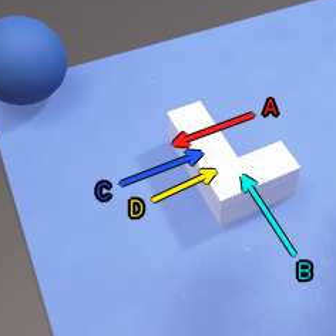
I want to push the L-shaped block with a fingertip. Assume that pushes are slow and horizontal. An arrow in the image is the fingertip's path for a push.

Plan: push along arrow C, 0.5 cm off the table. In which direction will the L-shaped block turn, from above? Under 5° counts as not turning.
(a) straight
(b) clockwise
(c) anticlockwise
b

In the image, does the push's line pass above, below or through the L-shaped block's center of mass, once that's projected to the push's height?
Above it

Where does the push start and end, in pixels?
From (121, 183) to (200, 153)
